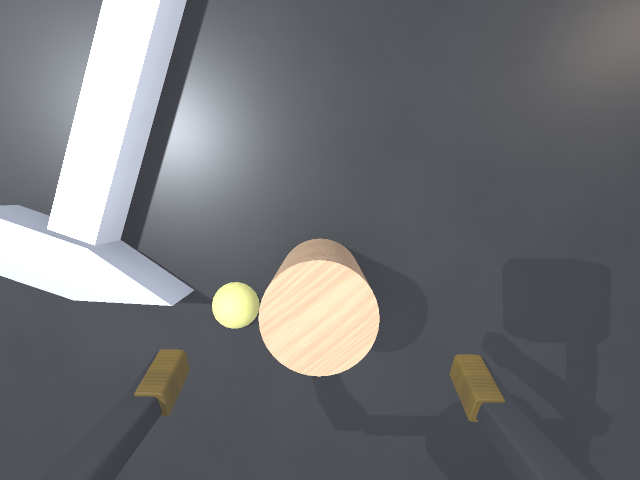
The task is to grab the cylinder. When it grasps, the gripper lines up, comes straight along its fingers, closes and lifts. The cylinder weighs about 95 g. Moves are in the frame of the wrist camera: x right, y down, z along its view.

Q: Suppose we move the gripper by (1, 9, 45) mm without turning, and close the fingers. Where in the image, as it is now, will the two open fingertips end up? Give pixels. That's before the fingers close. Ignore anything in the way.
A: (224, 345) and (420, 348)

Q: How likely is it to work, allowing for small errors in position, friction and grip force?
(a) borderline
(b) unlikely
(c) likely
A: b

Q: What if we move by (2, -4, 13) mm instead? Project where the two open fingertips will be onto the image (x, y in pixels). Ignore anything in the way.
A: (204, 339) and (443, 343)

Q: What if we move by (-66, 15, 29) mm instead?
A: (76, 368) and (291, 372)

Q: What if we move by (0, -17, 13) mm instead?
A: (200, 311) and (439, 315)

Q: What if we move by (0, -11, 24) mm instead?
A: (209, 317) and (430, 321)

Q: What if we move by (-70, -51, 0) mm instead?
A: (12, 232) and (275, 236)

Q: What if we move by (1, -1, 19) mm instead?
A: (208, 343) and (437, 347)

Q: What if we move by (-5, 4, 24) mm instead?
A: (197, 350) and (420, 354)
